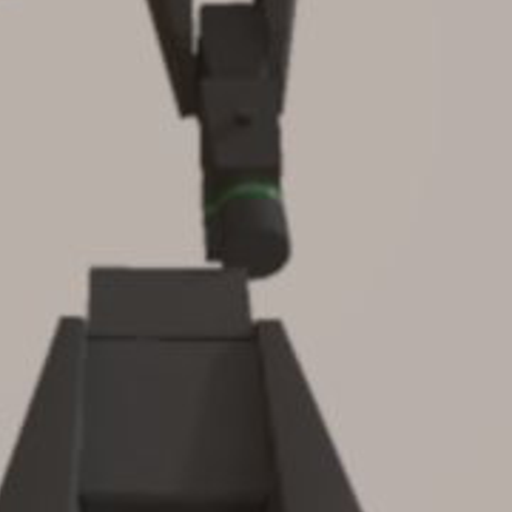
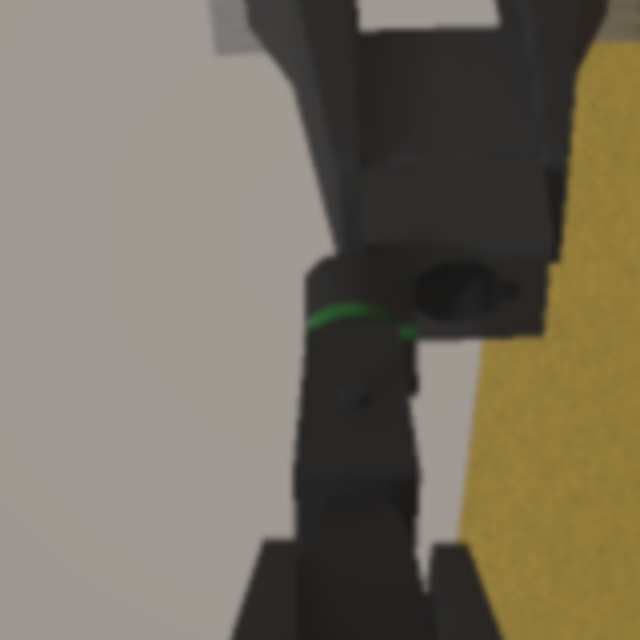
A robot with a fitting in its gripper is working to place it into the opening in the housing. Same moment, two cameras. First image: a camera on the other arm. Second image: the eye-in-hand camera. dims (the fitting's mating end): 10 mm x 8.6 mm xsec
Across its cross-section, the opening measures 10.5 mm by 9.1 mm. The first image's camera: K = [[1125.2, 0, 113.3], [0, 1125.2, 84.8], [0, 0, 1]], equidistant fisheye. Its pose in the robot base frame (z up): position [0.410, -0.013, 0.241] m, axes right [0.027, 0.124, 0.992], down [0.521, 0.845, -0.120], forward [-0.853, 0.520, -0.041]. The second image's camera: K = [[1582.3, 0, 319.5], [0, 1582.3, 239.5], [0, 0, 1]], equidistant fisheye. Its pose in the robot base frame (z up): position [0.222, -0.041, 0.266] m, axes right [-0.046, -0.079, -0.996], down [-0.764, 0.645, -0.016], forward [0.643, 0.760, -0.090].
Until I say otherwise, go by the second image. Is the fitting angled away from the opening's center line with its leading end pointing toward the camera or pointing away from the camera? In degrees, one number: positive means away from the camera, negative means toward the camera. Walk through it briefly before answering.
Leading end at (350, 281)
30 mm back along its center line: (357, 563)
If it were straight, that would be at (355, 564)
The difference has a component of 0.7 px toward the camera
At about 6.38 px/mm, that's 0.7 / 6.38 = 0.1 mm
Its rear end leans asin(0.1 / 30) = 0° that way
So: 0

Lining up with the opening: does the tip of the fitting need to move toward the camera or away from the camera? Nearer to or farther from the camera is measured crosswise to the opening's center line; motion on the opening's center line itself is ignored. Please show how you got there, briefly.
The second image: leading end at (350, 281), opening at (457, 292)
The first image: leading end at (255, 255), opening at (165, 313)
Let g be the gap along the axis, d the offset away from the second image's camera, and s the offset to the right in the second image
s ≈ -10.0 mm
In the second image it looks -1.8 mm out along the axis: 0.76 g + 0.65 d + 0.03 s = -1.8
In the first image it looks 6.4 mm out along the axis: 0.71 g - 0.7 d + 0.05 s = 6.4
Solving: g = 3.5 mm, d = -6.4 mm
So: away

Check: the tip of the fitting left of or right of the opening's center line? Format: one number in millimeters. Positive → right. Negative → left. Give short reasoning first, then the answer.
Leading end at (350, 281), opening at (457, 292)
Gap along the axis ≈ 3.4 mm
Pushed straight in, it lands at (349, 253)
Its miss has a component of 105.7 px left
Scale that way ≈ 10.6 px/mm
Offset = 105.7 / 10.6 = 10.0 mm
So: -10.0

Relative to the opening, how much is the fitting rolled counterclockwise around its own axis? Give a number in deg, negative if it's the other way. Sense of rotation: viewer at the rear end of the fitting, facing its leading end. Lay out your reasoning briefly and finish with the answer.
Across its leading end, its midline runs from (298, 282) to (402, 280)
Matched to the opening, that would run from (298, 283) to (402, 279)
So it's rolled about 2° clockwise
So: -2
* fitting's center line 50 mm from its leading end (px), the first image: (224, 28)
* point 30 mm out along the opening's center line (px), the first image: (161, 156)
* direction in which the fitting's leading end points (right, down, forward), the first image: [-0.01, 0.56, -0.83]
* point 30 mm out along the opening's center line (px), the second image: (476, 562)
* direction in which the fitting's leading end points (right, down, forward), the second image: [-0.01, -0.73, 0.68]
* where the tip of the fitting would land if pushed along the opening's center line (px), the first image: (257, 275)
